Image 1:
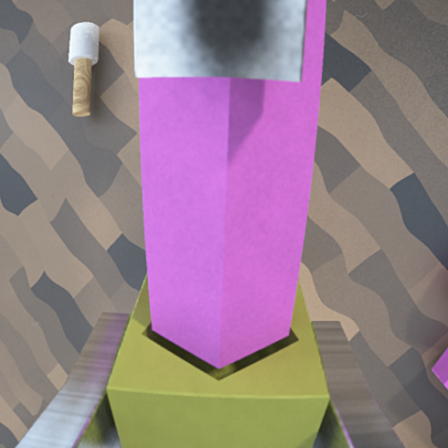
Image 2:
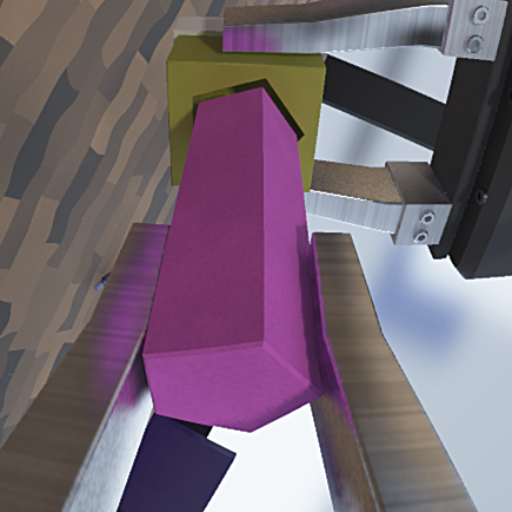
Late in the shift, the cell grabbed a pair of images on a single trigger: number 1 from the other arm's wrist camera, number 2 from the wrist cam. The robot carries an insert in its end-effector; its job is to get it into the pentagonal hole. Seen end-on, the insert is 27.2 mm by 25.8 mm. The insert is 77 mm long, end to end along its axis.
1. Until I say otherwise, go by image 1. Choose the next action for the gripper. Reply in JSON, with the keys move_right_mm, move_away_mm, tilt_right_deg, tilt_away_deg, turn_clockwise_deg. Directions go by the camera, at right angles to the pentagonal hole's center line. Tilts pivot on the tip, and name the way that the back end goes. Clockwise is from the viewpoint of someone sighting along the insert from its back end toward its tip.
{"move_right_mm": 0.0, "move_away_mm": 0.0, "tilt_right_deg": 0, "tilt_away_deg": 0, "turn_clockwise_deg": 0}
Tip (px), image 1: (220, 321)
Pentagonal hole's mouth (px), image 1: (220, 322)
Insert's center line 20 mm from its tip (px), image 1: (224, 234)
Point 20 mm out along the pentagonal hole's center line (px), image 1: (224, 234)
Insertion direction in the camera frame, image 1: [-0.03, 0.88, 0.48]
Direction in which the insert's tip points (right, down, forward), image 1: [-0.03, 0.88, 0.48]
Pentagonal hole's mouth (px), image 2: (243, 131)
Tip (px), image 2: (243, 132)
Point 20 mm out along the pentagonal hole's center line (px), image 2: (240, 174)
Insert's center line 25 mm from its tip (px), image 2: (239, 187)
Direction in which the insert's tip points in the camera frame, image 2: [0.04, -0.54, 0.84]
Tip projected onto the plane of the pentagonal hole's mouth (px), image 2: (243, 131)
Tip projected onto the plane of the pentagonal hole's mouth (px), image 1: (220, 322)
